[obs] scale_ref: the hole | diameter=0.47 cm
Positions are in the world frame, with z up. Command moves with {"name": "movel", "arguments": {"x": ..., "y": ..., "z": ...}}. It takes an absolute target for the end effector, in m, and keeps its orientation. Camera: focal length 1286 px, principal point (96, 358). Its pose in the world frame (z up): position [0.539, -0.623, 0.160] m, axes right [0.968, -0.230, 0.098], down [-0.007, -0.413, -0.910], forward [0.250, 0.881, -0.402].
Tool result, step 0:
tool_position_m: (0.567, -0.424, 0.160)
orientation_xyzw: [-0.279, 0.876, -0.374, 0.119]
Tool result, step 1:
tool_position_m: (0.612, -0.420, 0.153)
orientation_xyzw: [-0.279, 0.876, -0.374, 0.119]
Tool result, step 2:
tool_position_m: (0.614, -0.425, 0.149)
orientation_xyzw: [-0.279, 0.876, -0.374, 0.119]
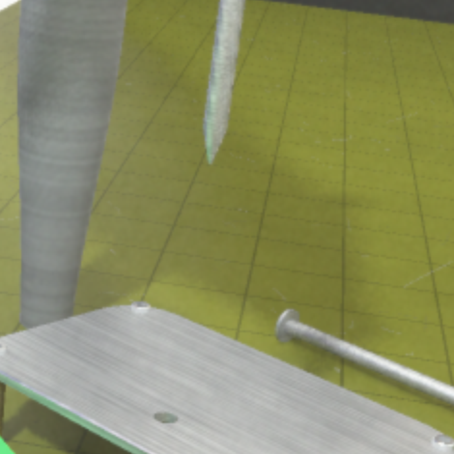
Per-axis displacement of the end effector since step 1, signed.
(0.002, -0.005, -0.004)
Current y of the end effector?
-0.425
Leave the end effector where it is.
{"name": "movel", "arguments": {"x": 0.614, "y": -0.425, "z": 0.149}}
